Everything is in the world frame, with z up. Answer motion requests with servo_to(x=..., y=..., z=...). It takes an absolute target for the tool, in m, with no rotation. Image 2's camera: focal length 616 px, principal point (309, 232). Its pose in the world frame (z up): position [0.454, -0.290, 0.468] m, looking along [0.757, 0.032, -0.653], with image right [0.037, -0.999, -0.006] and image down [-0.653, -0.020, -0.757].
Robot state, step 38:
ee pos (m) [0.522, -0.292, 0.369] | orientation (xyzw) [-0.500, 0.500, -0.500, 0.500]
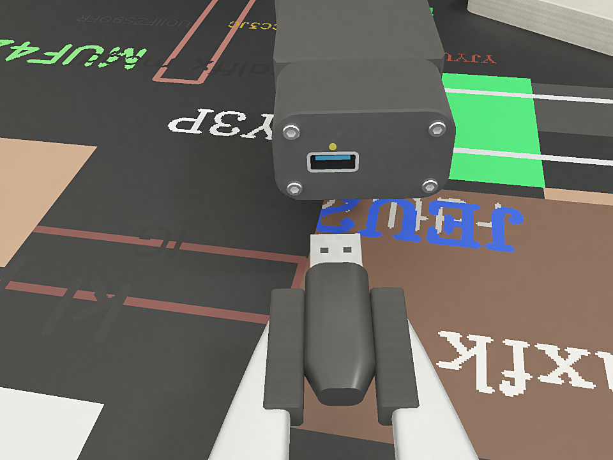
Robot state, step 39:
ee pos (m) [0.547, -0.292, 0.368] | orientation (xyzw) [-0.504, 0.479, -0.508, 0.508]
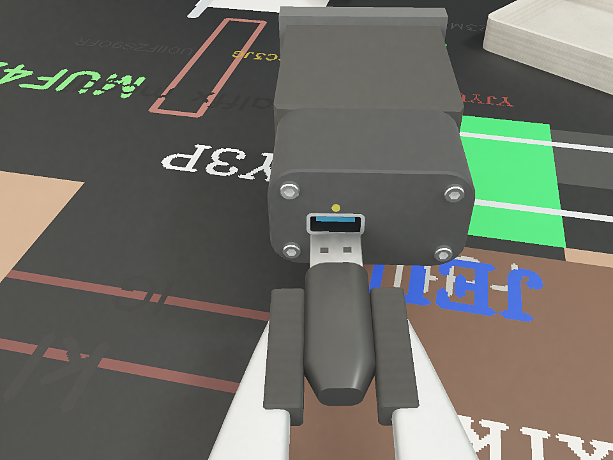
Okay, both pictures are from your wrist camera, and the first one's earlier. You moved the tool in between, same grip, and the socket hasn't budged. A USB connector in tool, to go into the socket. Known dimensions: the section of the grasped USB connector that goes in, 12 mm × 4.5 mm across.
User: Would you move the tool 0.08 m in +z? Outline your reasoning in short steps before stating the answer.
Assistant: Now at [0.547, -0.292, 0.368]
Move by [0.000, 0.000, 0.080]
x: 0.547 + 0.000 = 0.547
y: -0.292 + 0.000 = -0.292
z: 0.368 + 0.080 = 0.448
Answer: servo_to(x=0.547, y=-0.292, z=0.448)

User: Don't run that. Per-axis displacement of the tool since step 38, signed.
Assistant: [0.025, 0.000, -0.001]

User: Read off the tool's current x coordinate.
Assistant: 0.547
